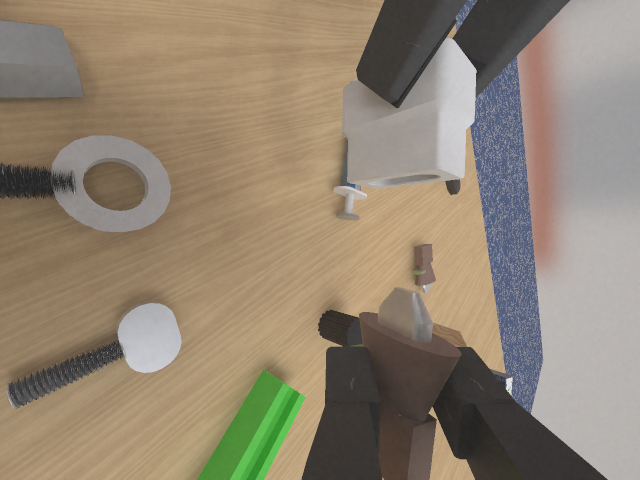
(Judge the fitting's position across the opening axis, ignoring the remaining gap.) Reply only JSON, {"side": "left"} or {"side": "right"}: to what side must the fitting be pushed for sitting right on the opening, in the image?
{"side": "left"}

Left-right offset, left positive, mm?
-1.7 mm

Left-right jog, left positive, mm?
1.7 mm

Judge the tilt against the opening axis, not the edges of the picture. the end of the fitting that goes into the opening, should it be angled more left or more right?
left

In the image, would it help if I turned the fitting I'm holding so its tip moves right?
No

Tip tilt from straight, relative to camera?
2.9° away from the camera.

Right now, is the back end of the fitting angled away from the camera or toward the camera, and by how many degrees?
Toward the camera, 2.9 degrees
